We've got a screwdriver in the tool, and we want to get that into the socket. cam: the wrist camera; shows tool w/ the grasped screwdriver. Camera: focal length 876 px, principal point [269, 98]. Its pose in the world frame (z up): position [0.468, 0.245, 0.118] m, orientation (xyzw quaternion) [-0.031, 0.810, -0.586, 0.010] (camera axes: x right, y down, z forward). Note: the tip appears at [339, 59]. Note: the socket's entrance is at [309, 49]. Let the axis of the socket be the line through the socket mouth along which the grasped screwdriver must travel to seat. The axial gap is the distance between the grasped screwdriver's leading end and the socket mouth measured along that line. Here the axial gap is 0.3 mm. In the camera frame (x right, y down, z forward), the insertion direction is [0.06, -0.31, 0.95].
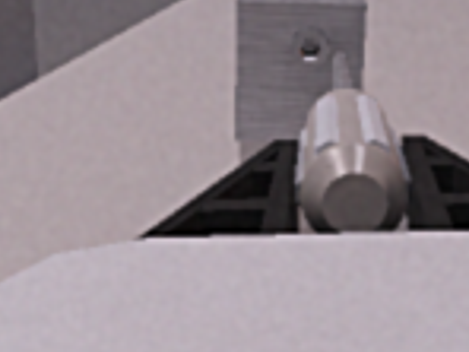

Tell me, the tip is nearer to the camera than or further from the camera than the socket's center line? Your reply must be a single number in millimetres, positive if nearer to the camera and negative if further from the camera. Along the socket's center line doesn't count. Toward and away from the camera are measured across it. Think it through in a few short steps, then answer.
Tip at [339, 59], socket at [309, 49]
Gap along the axis ≈ 0.3 mm
Pushed straight in, it lands at [339, 58]
Its miss has a component of 9.3 px further from the camera
Scale that way ≈ 3.57 px/mm
Offset = 9.3 / 3.57 = 2.6 mm
Final answer: -2.6

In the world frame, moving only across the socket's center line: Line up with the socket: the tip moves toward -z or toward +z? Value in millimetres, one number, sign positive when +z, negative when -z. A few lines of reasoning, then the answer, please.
Move to the right ≈ -8.1 mm, along [-1.00, 0.00, 0.03]
Move further from the camera ≈ -2.6 mm, along [-0.03, 0.00, -1.00]
z: -8.1 × 0.03 + -2.6 × -1.0 = 2.4 mm
Final answer: +2.4

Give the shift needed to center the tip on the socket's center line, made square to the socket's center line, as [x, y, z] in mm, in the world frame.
[8.2, 0.0, 2.4]

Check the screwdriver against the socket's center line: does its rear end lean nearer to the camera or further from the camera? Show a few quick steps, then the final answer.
If it were straight, the screwdriver would be seen about 16° from end-on
It's seen about 9° from end-on
Its rear end leans 16 - 9 = 7° nearer to the camera, so its tip points further from the camera
Final answer: Nearer

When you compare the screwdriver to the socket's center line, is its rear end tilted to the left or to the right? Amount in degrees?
0 degrees

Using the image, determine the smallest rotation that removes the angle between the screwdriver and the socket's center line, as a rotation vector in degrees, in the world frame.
[-7, 0, 0]

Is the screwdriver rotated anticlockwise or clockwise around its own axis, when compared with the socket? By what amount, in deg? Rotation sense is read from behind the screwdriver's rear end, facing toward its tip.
Unclear from this view: probably between 26 degrees clockwise and 23 degrees anticlockwise. I'd look again from closer, or from another side.

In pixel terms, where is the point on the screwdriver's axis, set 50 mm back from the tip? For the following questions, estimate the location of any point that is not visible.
[343, 95]

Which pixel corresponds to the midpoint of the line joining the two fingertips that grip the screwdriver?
[350, 158]

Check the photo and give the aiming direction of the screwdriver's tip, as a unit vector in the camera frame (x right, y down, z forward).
[0.06, -0.20, 0.98]

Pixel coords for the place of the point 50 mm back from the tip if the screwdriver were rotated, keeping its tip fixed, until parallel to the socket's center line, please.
[342, 121]
